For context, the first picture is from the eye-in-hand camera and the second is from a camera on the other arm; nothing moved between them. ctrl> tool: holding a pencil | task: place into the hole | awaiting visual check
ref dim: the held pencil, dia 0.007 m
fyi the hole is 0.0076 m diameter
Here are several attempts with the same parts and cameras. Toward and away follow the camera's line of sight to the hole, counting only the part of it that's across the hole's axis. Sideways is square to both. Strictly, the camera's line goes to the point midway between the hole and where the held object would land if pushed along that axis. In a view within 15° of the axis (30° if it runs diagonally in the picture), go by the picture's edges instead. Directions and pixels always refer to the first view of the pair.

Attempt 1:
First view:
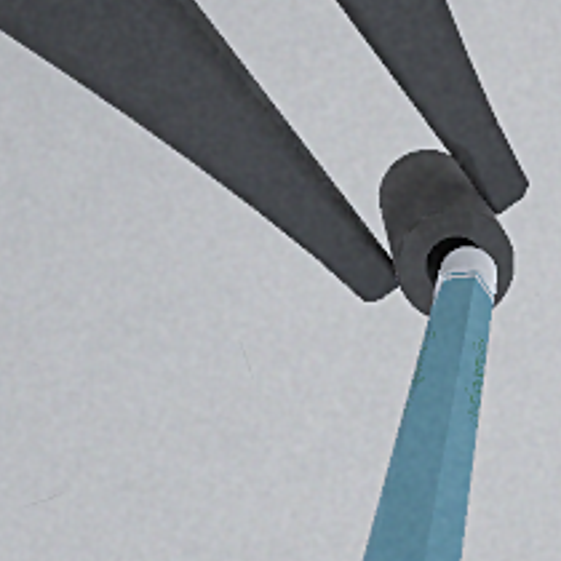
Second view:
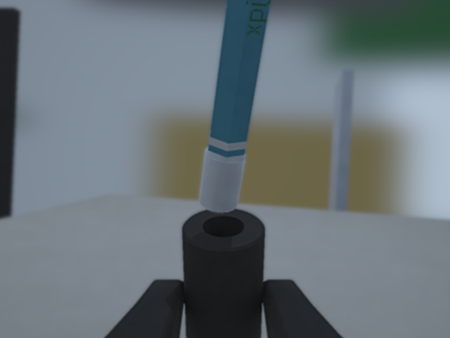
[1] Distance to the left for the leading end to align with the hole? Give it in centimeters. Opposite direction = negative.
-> 0.1
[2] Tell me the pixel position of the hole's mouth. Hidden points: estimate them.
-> [455, 265]
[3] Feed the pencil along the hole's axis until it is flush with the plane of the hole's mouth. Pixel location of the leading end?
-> [465, 265]
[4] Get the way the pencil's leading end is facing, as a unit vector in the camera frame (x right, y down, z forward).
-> [0.13, -0.19, 0.97]

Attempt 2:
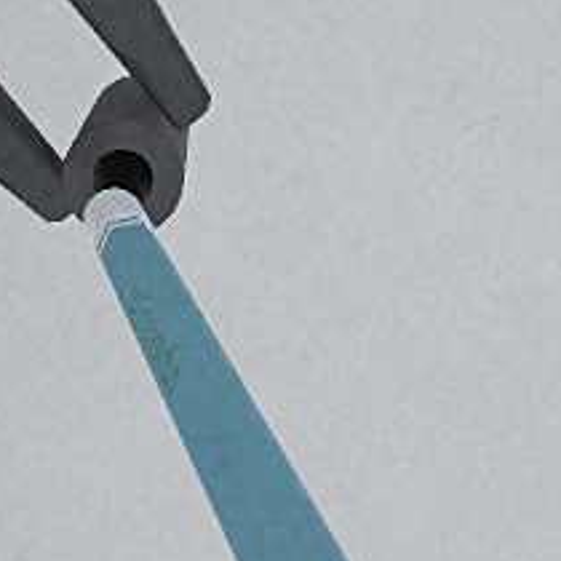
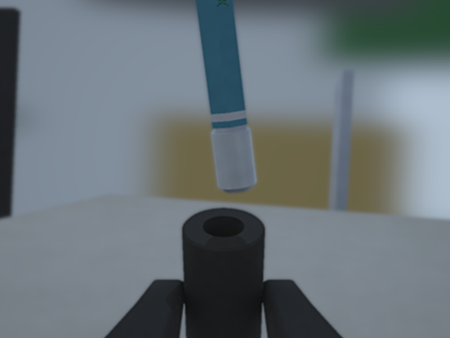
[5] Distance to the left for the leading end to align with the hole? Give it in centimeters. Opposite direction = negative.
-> -0.1
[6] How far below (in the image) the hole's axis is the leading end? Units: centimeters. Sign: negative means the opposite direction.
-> 0.3
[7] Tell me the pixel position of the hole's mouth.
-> [122, 179]
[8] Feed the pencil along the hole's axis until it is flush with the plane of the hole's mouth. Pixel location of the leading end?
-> [115, 202]
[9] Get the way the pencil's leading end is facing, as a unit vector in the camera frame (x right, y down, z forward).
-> [-0.30, -0.27, 0.91]

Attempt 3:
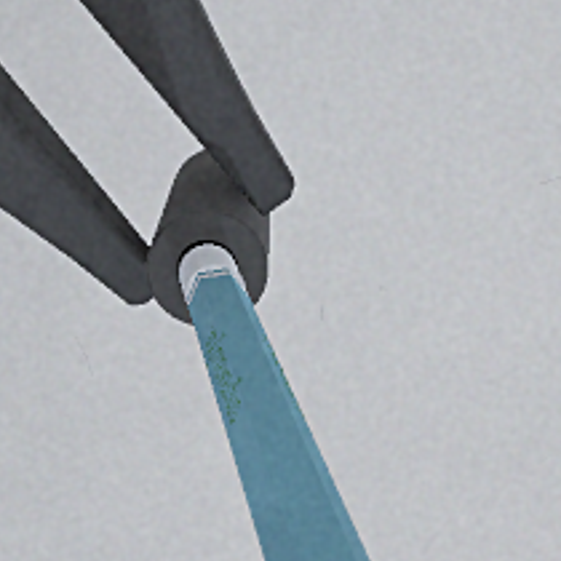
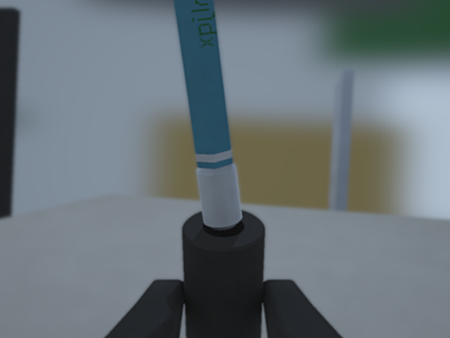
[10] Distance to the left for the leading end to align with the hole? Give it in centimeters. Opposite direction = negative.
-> 0.0
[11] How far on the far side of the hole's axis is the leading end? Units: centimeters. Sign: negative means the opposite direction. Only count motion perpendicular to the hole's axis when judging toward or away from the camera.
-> 0.0
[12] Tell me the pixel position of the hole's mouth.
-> [207, 269]
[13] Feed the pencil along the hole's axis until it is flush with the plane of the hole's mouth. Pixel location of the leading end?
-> [207, 269]
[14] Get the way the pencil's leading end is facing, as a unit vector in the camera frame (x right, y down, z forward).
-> [-0.19, -0.20, 0.96]

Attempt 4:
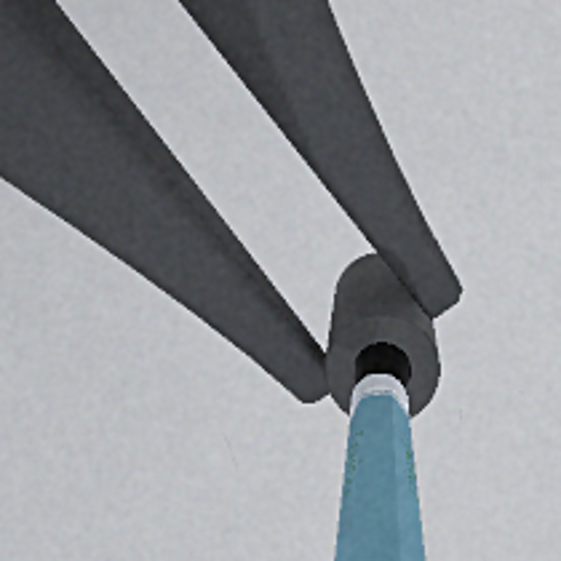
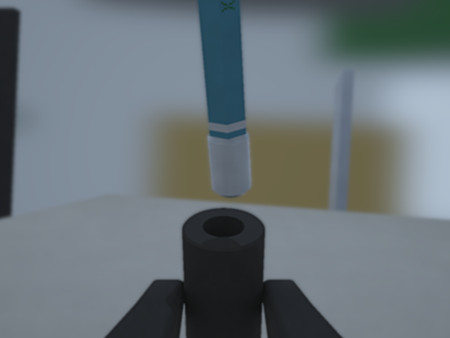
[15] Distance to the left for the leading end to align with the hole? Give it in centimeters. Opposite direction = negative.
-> 0.0
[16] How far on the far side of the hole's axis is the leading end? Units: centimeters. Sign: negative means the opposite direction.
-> 0.2
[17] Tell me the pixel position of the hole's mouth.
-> [382, 370]
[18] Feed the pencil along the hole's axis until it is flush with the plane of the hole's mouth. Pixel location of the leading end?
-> [379, 386]
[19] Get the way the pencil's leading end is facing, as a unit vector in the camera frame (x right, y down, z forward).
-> [0.02, -0.02, 1.00]

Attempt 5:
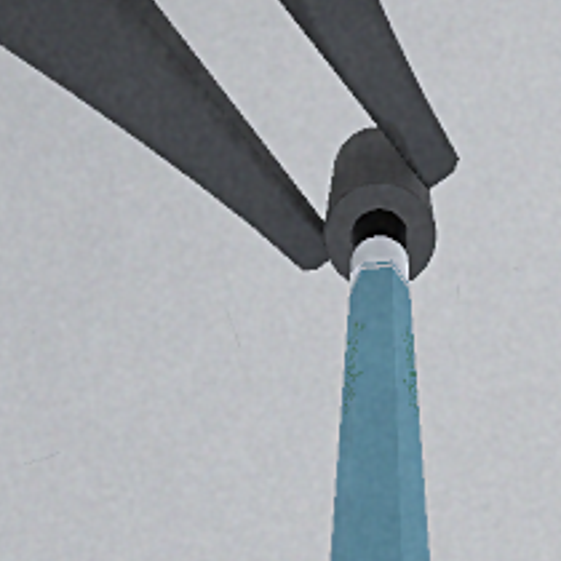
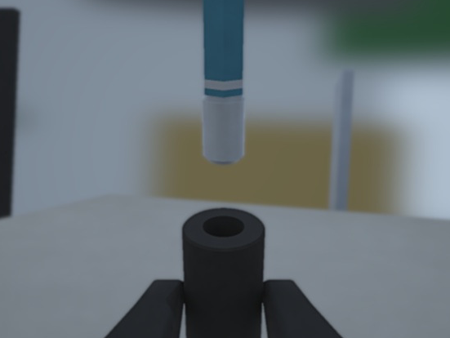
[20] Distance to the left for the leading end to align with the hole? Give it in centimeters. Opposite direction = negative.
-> 0.0
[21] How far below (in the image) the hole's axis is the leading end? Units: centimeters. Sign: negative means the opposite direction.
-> 0.0
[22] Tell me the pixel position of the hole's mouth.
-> [379, 236]
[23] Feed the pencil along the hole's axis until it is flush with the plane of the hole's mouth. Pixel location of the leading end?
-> [379, 236]
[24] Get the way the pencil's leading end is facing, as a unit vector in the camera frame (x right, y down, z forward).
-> [0.02, -0.21, 0.98]

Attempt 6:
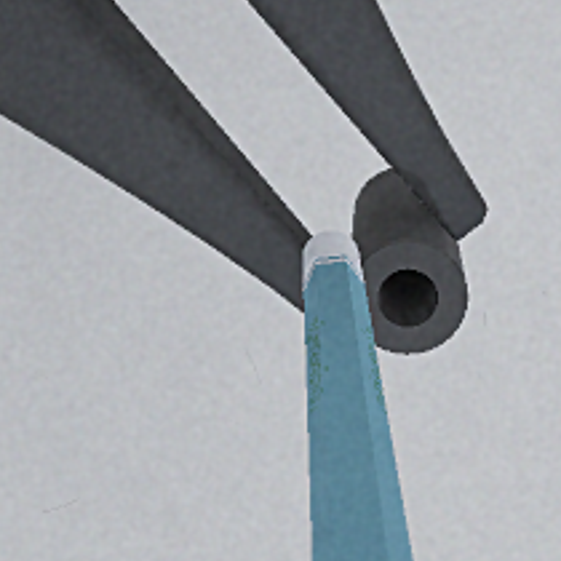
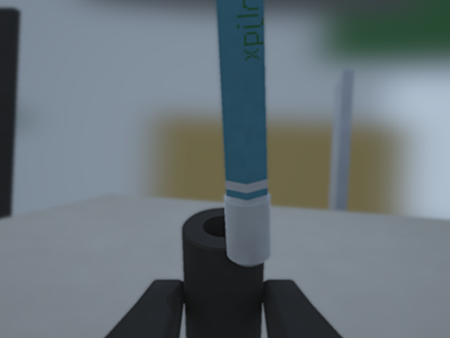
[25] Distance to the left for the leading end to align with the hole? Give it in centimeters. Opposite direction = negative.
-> -1.0
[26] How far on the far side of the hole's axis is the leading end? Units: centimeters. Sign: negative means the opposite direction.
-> -0.5
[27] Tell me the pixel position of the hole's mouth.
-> [407, 298]
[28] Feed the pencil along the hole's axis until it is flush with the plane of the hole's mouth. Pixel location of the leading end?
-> [330, 255]
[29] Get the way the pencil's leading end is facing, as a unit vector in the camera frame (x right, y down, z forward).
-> [-0.04, -0.22, 0.98]
